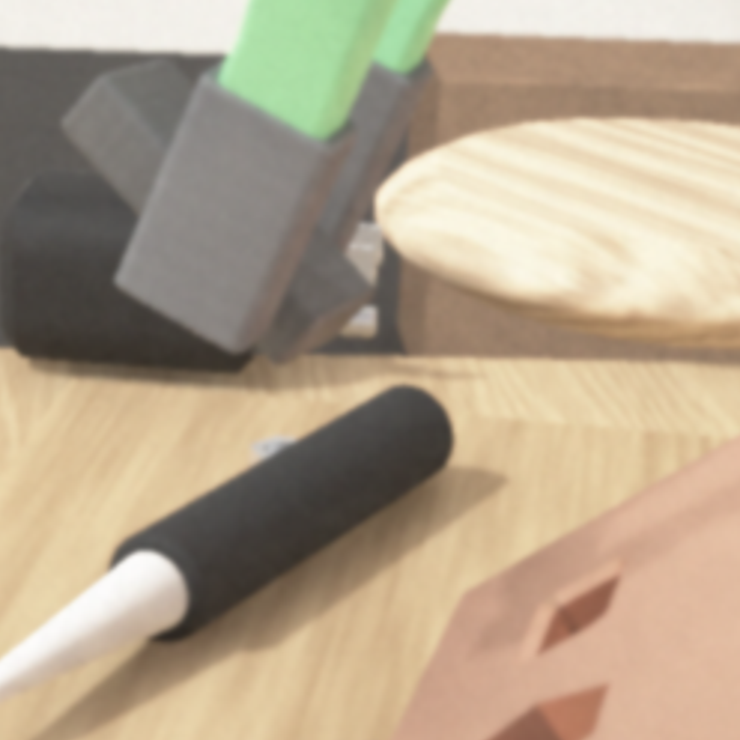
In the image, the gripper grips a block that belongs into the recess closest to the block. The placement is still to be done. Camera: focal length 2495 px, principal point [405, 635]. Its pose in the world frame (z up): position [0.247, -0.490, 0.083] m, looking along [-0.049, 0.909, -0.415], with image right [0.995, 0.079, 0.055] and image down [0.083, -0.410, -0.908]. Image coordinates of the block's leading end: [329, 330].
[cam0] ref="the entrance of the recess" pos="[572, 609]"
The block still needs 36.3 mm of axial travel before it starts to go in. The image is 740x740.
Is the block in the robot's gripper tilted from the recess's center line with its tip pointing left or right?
right
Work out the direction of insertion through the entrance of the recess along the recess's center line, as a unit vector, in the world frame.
[0.62, -0.08, -0.78]
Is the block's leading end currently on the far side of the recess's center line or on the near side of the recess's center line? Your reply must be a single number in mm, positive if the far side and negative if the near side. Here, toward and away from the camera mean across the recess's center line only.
1.5
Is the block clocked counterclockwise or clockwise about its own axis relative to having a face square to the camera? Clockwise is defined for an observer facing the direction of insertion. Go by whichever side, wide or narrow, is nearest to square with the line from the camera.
clockwise
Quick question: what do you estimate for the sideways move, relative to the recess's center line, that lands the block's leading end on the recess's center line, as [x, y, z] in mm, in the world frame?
[3.4, -0.4, 2.7]
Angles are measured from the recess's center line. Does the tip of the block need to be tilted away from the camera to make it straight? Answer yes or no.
yes
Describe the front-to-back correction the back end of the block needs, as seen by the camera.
Leaning toward the camera
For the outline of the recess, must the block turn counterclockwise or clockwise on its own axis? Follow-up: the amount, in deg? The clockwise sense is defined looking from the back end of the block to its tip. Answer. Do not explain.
counterclockwise, 5°
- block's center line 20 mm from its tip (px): [191, 177]
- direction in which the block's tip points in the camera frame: [0.67, 0.74, -0.01]
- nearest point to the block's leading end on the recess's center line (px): [365, 307]
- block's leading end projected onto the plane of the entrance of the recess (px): [536, 629]
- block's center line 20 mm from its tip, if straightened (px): [209, 157]
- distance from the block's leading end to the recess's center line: 4.4 mm
